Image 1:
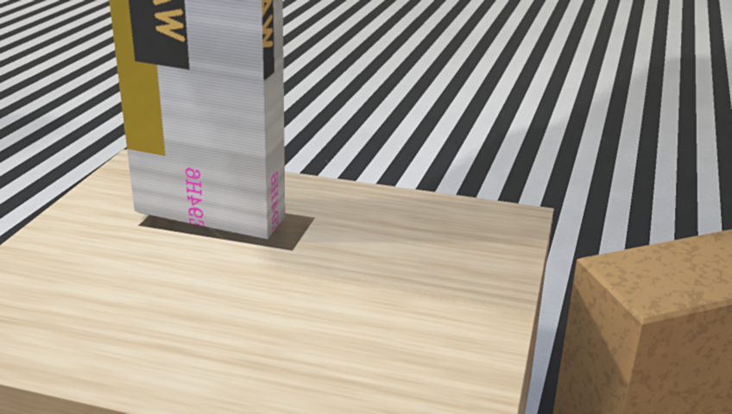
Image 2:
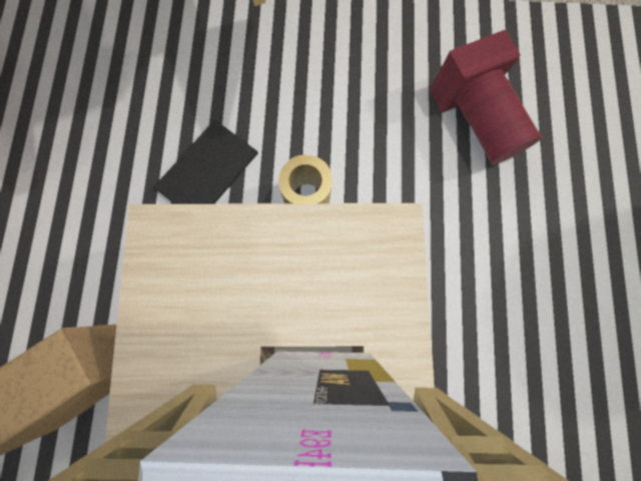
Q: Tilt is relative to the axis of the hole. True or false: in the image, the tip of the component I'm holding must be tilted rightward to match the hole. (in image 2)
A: False

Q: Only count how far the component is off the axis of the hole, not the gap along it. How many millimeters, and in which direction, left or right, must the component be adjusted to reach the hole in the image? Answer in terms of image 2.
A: 3 mm, left
